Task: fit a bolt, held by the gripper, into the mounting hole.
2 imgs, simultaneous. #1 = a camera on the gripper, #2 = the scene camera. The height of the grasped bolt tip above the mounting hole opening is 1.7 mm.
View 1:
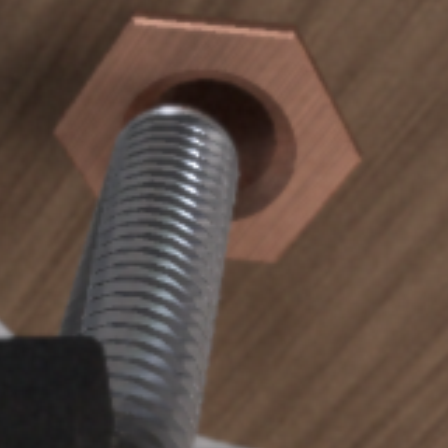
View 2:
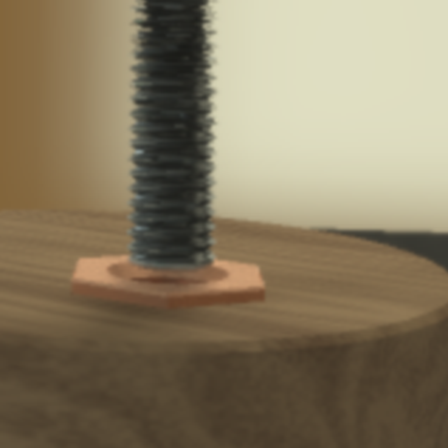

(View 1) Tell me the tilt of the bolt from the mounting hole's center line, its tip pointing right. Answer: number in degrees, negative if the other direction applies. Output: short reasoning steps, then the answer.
Tip at (176, 158)
30 mm back along its center line: (133, 351)
If it were straight, that would be at (133, 356)
The difference has a component of 1.3 px left
At about 13.0 px/mm, that's 1.3 / 13.0 = 0.1 mm
Its rear end leans asin(0.1 / 30) = 0° that way
Final answer: 0
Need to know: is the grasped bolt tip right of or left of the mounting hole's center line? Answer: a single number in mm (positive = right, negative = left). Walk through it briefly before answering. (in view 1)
Tip at (176, 158), mounting hole at (207, 149)
Gap along the axis ≈ 1.7 mm
Pushed straight in, it lands at (178, 149)
Its miss has a component of 28.2 px left
Scale that way ≈ 10.63 px/mm
Offset = 28.2 / 10.63 = 2.7 mm
Final answer: -2.7
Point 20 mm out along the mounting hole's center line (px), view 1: (185, 269)
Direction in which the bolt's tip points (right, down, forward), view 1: [0.03, -0.56, 0.83]
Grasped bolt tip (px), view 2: (170, 263)
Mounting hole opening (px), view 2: (167, 271)
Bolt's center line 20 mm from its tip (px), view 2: (172, 115)
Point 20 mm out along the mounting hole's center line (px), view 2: (171, 126)
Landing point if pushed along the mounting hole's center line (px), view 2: (170, 275)
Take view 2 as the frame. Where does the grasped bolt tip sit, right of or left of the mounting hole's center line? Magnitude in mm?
0.4 mm right
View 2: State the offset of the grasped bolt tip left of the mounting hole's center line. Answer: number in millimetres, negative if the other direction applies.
-0.4
